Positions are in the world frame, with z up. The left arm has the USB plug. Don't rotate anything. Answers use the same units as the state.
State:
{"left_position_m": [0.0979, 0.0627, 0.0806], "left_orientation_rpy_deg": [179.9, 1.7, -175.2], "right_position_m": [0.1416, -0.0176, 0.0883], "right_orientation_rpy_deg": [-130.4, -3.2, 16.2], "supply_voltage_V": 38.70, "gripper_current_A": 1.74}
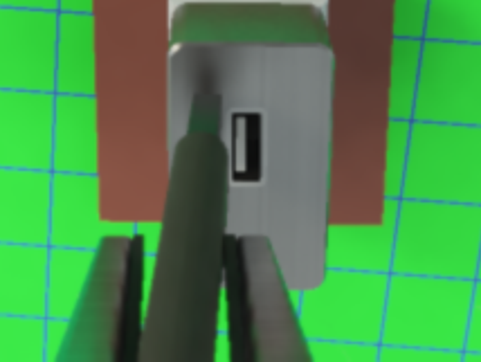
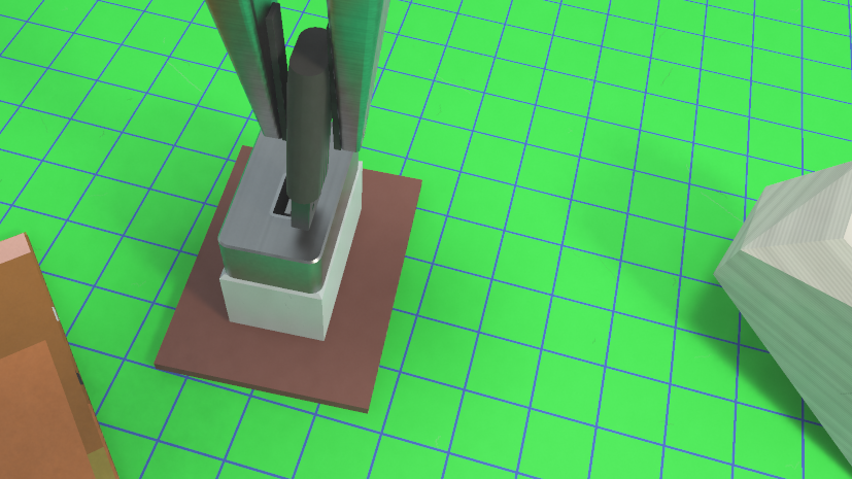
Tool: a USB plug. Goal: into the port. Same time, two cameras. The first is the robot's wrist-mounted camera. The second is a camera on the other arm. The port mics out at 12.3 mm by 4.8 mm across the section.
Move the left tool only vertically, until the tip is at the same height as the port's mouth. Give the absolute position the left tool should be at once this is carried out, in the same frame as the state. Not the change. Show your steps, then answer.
Now at [0.0979, 0.0627, 0.0806]
Move by [0.0000, 0.0000, -0.0038]
x: 0.0979 + 0.0000 = 0.0979
y: 0.0627 + 0.0000 = 0.0627
z: 0.0806 - 0.0038 = 0.0768
Answer: [0.0979, 0.0627, 0.0768]

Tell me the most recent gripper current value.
1.74 A
